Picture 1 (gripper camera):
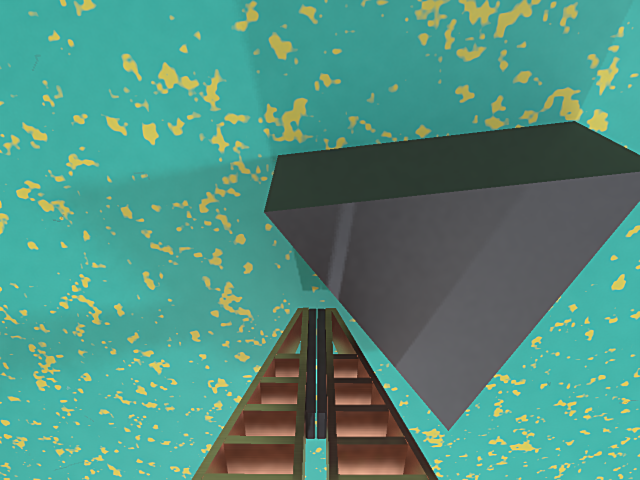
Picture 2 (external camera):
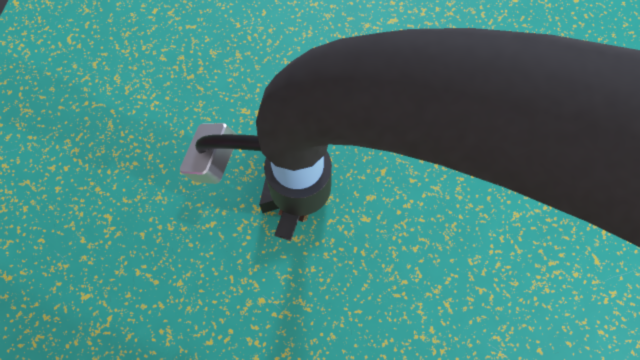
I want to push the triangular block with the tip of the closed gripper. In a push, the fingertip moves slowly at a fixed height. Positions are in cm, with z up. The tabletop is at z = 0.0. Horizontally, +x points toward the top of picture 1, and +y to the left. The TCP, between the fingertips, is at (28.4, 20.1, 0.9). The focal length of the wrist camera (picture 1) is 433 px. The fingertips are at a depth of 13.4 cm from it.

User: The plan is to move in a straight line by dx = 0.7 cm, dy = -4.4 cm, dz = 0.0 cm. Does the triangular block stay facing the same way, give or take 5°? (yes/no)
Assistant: no

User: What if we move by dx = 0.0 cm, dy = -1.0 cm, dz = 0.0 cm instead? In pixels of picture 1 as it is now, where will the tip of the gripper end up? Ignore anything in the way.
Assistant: (349, 320)

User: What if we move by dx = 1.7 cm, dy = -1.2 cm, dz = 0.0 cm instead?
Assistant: (359, 276)

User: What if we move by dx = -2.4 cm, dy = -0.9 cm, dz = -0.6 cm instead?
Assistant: (344, 361)
